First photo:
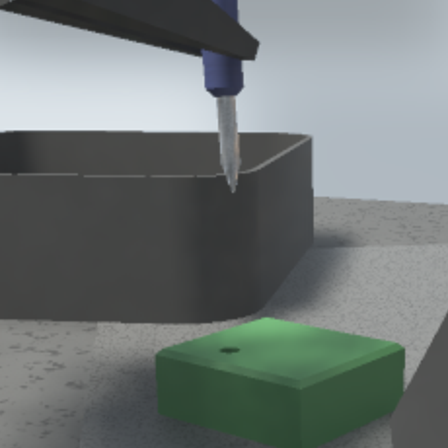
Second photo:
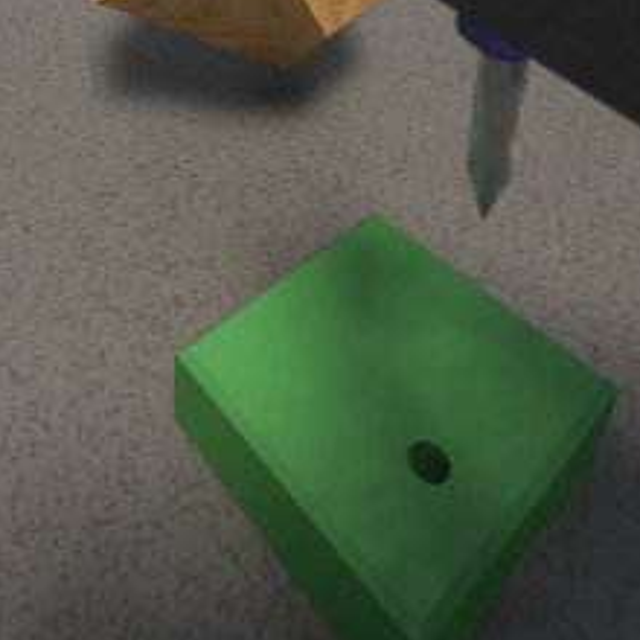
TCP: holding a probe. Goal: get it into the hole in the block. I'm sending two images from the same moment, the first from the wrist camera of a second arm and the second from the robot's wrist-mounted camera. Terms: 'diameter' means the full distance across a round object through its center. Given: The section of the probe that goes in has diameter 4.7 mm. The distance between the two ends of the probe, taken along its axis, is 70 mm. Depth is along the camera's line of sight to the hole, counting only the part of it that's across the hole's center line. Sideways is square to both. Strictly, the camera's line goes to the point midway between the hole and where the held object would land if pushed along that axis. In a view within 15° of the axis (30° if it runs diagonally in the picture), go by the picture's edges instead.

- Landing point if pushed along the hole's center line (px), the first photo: (238, 350)
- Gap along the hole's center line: 40.8 mm
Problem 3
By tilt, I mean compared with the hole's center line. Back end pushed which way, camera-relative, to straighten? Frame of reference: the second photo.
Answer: Away from the camera.
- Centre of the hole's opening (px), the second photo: (429, 461)
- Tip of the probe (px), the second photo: (483, 215)
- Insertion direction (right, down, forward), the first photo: [0.00, 0.94, 0.33]
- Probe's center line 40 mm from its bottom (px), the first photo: (219, 21)
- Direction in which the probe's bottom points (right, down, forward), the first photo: [0.06, 0.97, 0.25]
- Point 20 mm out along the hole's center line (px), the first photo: (227, 274)
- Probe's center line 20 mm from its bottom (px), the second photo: (502, 69)
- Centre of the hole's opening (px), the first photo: (229, 350)
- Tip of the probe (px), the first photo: (233, 192)
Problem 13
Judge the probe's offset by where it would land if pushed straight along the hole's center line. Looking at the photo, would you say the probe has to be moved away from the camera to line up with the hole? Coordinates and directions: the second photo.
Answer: No
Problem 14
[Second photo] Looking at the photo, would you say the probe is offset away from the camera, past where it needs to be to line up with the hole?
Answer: Yes
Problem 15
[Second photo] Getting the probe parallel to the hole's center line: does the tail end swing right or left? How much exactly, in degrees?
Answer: Right, 4°
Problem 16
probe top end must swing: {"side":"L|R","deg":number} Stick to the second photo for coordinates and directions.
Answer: {"side":"R","deg":4}
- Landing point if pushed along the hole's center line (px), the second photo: (430, 444)
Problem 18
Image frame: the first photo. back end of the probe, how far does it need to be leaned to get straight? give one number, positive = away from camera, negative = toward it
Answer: -5°
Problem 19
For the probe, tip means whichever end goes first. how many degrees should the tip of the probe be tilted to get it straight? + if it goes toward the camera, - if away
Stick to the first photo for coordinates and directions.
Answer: -5°
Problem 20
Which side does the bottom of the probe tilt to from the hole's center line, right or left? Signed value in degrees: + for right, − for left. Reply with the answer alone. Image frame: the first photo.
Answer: 3
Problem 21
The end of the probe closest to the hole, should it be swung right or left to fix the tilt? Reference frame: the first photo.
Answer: It should be swung left.
